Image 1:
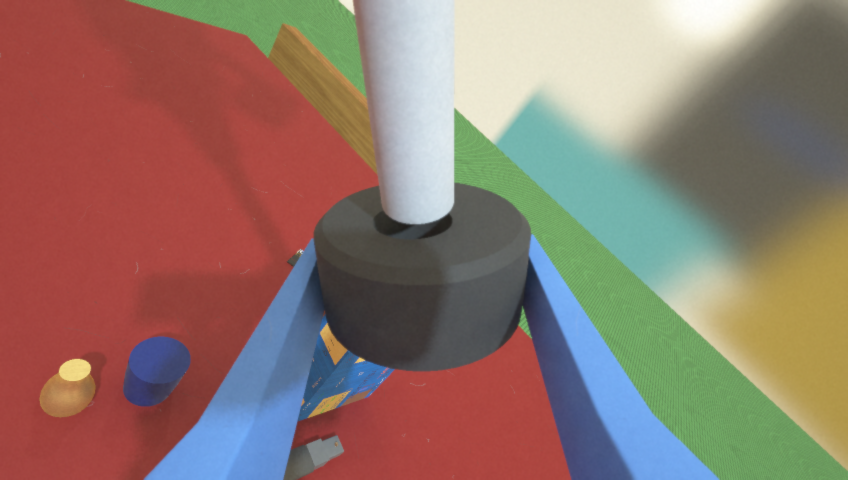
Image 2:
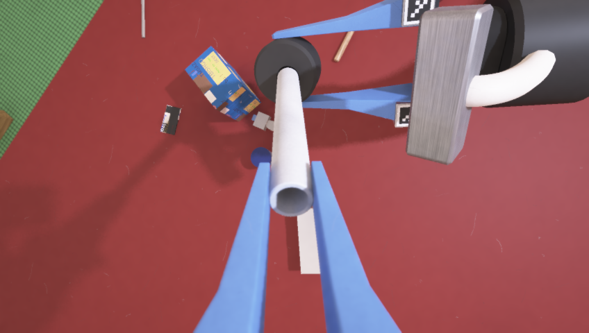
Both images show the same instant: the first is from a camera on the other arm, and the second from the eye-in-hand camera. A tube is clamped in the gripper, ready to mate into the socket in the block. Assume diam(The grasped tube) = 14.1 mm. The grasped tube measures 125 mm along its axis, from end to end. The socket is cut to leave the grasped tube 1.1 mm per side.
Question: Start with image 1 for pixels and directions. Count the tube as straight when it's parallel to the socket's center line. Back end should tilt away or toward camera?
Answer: away
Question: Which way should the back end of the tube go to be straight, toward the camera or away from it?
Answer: Away from the camera, by 13.8°.
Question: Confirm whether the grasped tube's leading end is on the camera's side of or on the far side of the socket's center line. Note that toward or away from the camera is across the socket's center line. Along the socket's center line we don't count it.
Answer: Camera's side
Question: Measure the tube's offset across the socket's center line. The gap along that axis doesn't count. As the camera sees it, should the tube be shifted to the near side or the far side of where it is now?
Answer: the far side
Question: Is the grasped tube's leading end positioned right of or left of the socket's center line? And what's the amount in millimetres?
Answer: 1.2 mm right
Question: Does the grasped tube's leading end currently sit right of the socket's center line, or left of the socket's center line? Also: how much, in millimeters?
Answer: 1.2 mm right
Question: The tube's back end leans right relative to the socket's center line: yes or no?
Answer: No
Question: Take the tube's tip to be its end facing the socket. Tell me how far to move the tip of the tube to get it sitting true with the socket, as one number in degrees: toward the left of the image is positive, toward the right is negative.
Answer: 2.3°
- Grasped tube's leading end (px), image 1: [417, 200]
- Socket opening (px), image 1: [412, 220]
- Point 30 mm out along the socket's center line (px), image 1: [407, 60]
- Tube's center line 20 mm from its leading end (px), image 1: [410, 102]
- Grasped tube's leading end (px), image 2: [287, 78]
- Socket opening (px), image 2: [287, 78]
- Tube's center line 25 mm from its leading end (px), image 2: [288, 91]
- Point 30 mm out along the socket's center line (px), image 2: [276, 92]
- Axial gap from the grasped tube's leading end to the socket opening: 4.9 mm
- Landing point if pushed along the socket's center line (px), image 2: [289, 76]
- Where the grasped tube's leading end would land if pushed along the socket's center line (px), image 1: [418, 223]
